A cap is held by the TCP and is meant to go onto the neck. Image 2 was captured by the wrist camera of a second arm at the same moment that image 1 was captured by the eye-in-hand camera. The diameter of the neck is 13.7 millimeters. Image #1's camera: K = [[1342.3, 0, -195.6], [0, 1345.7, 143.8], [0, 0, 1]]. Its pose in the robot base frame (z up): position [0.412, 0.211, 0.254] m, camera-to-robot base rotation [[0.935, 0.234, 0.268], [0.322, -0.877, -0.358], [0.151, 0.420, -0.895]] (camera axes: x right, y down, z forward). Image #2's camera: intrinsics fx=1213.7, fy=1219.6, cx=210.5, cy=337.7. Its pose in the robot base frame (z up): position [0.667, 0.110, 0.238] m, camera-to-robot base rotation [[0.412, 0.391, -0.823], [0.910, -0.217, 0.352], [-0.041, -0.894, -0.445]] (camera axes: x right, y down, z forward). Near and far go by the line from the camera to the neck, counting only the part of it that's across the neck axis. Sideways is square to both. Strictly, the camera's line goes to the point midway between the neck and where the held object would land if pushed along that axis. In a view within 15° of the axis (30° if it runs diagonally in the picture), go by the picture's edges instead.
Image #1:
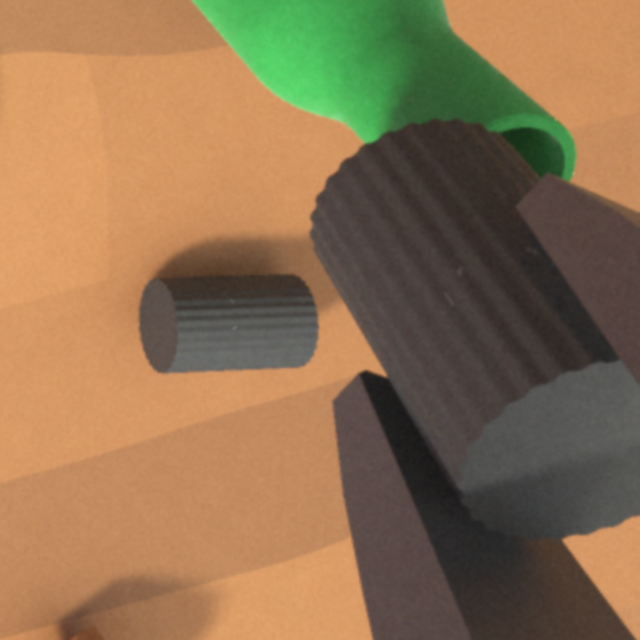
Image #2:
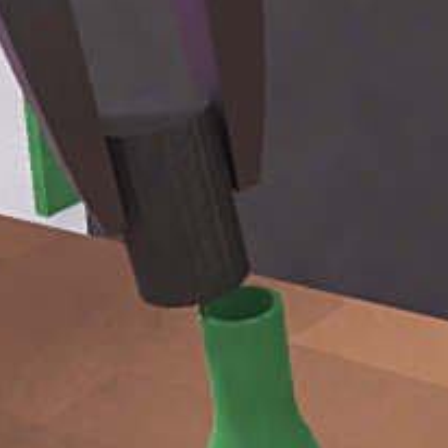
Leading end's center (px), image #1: x=414, y=206
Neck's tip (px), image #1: x=504, y=180
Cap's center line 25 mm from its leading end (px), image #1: x=560, y=410
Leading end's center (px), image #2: x=194, y=279
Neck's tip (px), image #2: x=240, y=304
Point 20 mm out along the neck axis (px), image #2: x=223, y=188
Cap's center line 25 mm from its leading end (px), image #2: x=158, y=138
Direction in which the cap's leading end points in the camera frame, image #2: [0.22, 0.85, 0.48]
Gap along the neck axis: 2.2 mm
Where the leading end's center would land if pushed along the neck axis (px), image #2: x=196, y=291
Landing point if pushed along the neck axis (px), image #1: x=402, y=193
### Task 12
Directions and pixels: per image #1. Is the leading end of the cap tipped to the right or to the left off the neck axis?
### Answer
Right
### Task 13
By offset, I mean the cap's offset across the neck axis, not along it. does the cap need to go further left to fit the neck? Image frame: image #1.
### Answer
no
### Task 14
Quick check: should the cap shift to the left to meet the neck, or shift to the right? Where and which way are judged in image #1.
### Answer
It should shift to the right.
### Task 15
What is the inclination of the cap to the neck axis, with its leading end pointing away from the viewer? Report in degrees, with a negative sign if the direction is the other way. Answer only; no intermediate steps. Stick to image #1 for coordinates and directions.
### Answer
0
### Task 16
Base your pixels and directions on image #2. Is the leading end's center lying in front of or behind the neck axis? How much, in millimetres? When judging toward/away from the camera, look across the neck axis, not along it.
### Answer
Behind, 6.9 mm
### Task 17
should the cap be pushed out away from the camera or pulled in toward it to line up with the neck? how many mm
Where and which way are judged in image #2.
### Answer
pulled in toward the camera, 6.9 mm
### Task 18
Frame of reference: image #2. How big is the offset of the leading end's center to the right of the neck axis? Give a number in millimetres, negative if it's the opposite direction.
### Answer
-6.8
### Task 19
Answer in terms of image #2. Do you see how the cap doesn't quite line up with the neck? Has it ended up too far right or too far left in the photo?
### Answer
It's ended up too far left.
